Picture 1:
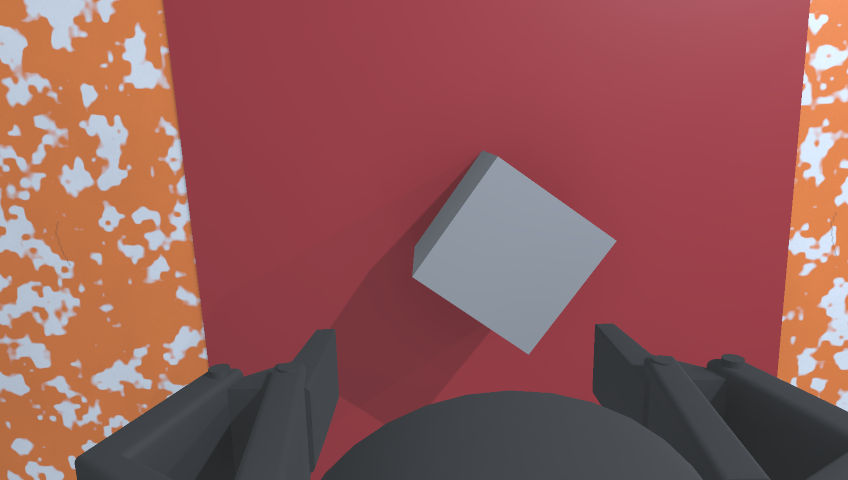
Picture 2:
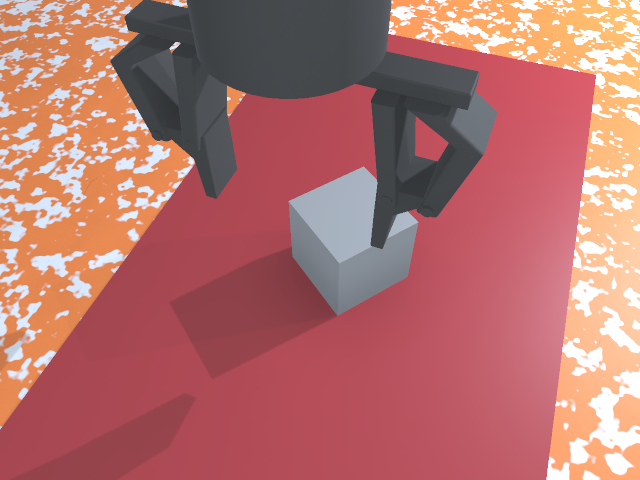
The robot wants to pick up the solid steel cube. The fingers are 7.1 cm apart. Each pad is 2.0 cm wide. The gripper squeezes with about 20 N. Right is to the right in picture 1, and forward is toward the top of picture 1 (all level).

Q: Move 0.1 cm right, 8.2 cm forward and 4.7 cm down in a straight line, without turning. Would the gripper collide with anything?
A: Yes.
